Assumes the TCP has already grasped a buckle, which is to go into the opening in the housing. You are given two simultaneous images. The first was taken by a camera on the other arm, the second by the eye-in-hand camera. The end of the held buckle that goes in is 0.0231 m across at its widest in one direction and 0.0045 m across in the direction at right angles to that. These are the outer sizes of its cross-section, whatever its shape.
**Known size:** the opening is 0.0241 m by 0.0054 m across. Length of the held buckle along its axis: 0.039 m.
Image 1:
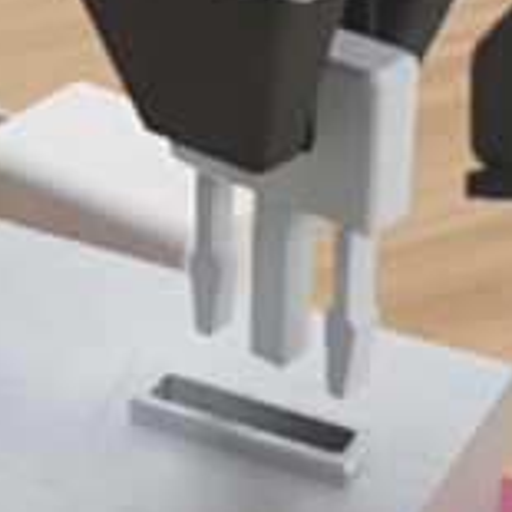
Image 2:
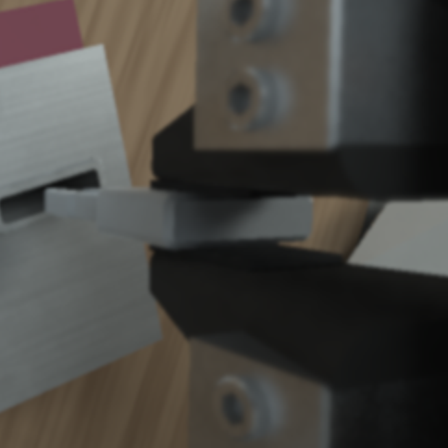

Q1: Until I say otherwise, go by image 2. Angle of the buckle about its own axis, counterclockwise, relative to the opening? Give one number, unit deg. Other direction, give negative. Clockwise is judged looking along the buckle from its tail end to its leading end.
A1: -15

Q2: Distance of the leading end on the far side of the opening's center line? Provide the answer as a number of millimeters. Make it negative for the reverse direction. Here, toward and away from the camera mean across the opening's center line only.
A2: 3.5

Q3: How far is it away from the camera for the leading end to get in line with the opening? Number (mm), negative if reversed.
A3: -3.5

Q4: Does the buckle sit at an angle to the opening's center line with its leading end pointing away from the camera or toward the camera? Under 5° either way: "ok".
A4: ok

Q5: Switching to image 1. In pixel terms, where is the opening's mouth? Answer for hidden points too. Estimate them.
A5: [251, 412]

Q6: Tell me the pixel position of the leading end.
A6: [278, 356]

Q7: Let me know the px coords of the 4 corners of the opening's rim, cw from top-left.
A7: [167, 371], [360, 431], [341, 457], [145, 395]

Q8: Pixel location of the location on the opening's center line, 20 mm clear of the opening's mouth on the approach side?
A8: [260, 263]

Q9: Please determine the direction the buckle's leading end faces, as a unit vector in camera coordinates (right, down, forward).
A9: [0.07, 0.82, 0.57]

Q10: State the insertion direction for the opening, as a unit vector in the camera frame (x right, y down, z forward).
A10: [0.05, 0.81, 0.59]

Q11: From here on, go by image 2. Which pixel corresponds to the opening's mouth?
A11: [51, 195]

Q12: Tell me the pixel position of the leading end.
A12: [93, 200]

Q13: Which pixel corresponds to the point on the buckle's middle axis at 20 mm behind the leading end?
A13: [159, 208]

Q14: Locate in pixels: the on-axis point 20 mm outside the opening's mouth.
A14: [110, 202]

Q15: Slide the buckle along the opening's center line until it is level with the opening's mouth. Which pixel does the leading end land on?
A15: [66, 197]

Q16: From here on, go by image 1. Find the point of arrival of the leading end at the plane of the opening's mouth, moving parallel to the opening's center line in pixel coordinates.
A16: [273, 427]
